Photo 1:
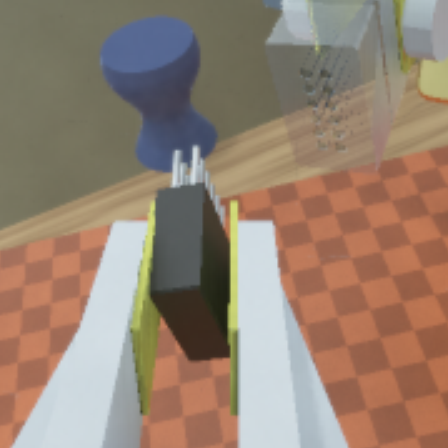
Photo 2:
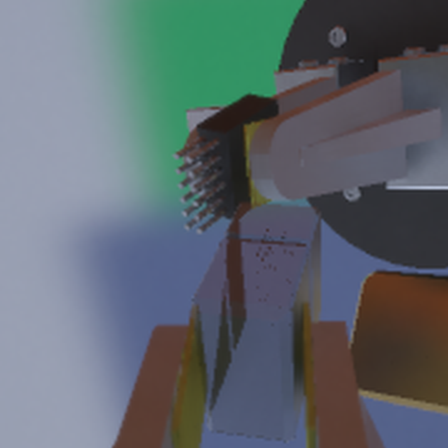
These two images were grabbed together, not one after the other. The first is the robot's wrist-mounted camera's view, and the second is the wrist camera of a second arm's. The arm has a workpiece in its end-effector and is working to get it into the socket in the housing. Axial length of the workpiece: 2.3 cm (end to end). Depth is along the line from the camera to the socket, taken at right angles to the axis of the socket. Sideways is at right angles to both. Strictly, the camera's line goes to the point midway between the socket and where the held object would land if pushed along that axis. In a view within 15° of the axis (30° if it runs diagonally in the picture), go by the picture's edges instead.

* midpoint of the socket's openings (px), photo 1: (323, 112)
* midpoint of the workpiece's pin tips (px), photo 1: (200, 181)
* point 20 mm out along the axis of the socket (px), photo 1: (272, 235)
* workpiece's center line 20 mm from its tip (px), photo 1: (194, 309)
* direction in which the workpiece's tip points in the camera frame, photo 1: [0.01, -0.72, 0.69]
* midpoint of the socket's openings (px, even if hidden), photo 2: (281, 269)
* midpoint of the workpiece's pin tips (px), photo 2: (187, 195)
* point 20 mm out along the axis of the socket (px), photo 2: (303, 204)
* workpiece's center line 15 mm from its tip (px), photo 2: (242, 156)
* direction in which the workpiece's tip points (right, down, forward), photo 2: [-0.54, 0.52, -0.66]
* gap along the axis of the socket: 8.5 mm
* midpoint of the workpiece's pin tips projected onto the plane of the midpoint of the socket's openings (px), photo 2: (170, 222)
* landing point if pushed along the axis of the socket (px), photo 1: (223, 138)

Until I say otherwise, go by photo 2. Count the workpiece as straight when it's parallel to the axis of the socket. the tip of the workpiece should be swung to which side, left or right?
right

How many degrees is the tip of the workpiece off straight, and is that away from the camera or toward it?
11.1°, away from the camera

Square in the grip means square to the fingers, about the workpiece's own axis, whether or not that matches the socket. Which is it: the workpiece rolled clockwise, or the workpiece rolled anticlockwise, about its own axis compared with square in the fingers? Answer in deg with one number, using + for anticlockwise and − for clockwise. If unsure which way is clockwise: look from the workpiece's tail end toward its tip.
13.6

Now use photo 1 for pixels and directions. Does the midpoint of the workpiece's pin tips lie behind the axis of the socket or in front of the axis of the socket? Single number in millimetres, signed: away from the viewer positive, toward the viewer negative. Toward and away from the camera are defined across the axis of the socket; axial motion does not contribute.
14.0

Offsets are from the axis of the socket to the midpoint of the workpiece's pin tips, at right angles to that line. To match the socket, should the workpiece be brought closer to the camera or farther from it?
Closer
